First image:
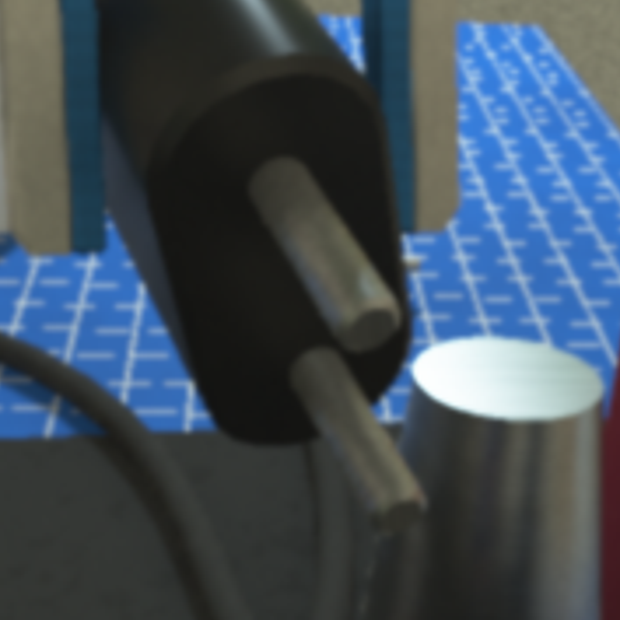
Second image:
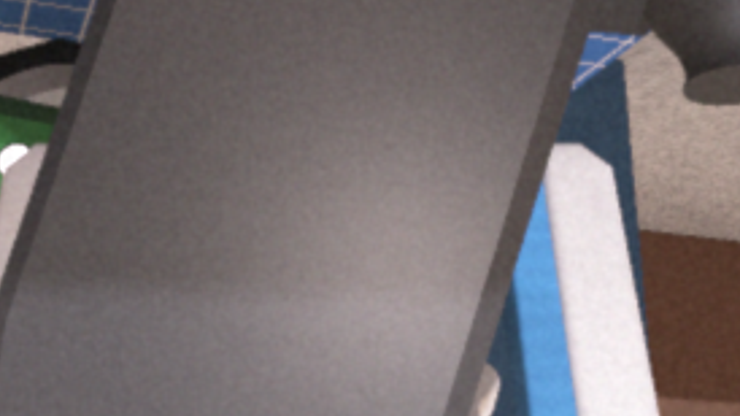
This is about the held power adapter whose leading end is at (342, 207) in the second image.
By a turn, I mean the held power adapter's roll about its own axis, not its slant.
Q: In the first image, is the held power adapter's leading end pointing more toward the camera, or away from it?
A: Toward
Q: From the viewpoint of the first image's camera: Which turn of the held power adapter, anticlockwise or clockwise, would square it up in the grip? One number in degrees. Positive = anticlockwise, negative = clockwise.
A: -18
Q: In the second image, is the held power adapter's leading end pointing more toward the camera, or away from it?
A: Away
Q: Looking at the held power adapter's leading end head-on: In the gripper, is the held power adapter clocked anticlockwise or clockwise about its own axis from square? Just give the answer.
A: Anticlockwise
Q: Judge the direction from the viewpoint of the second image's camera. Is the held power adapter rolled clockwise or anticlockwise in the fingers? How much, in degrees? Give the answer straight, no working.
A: 18° clockwise
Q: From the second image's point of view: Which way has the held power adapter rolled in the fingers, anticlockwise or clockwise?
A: Clockwise
